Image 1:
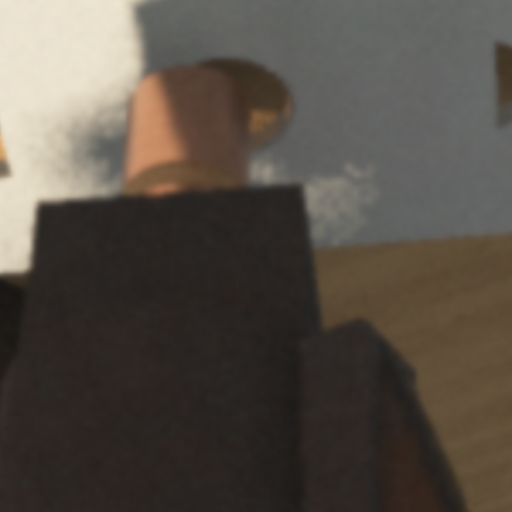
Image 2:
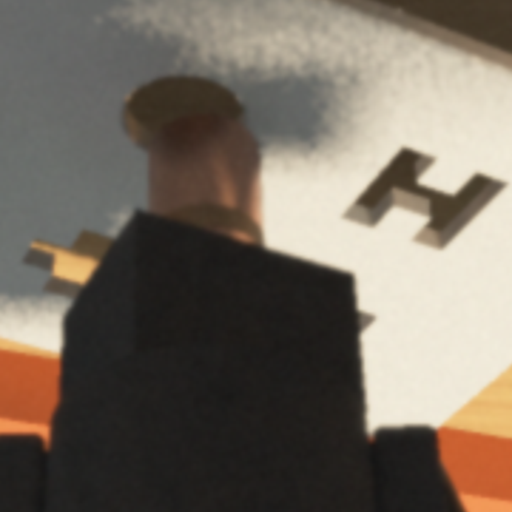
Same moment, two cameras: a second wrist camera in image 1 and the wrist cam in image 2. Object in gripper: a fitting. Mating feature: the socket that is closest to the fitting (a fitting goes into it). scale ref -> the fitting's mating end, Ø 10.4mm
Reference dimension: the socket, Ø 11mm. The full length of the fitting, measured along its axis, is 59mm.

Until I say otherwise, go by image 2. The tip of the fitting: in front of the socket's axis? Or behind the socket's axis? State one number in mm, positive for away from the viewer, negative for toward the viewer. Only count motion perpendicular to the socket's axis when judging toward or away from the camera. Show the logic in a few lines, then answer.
Image 2: leading end at (204, 150), socket at (184, 119)
Image 1: leading end at (189, 107), socket at (225, 109)
Let g be the gap along the axis, d the offset away from image 2's camera, and s the offset to the right in image 2
s ≈ 1.9 mm
In image 2 it looks 2.8 mm out along the axis: 0.74 g + 0.67 d - 0.01 s = 2.8
In image 1 it looks -0.1 mm out along the axis: 0.68 g - 0.63 d + 0.37 s = -0.1
Solving: g = 1.3 mm, d = 2.7 mm
So: 2.7

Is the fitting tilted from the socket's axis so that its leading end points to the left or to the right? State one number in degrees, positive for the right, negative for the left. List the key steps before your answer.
Leading end at (204, 150)
30 mm back along its center line: (209, 428)
If it were straight, that would be at (196, 433)
The difference has a component of 12.2 px to the right
At about 12.45 px/mm, that's 12.2 / 12.45 = 1.0 mm
Its tail end leans asin(1.0 / 30) = 2° that way, so its leading end points to the left
So: -2

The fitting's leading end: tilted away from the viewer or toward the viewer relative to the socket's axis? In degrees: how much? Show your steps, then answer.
If it were straight, the fitting would be seen about 49° from end-on
It's seen about 47° from end-on
Its tail end leans 49 - 47 = 2° toward the viewer, so its leading end points away from the viewer
So: away, 2 deg

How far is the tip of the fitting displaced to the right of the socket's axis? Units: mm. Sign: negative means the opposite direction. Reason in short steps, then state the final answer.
Leading end at (204, 150), socket at (184, 119)
Gap along the axis ≈ 1.3 mm
Pushed straight in, it lands at (204, 140)
Its miss has a component of 20.7 px to the right
Scale that way ≈ 10.95 px/mm
Offset = 20.7 / 10.95 = 1.9 mm
So: 1.9

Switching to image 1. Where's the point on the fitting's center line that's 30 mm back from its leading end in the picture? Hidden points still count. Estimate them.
(177, 403)

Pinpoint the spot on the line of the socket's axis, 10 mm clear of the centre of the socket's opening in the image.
(225, 194)

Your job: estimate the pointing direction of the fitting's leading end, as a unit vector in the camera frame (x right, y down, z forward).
[0.03, -0.72, 0.69]

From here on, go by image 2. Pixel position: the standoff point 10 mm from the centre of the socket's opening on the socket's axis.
(181, 205)

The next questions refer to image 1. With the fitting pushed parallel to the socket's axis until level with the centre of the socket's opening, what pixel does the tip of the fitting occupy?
(189, 97)

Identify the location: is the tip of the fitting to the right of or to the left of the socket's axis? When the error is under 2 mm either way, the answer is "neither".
left

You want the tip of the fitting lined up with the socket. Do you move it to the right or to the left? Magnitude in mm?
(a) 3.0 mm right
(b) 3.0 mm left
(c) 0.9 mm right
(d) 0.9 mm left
a
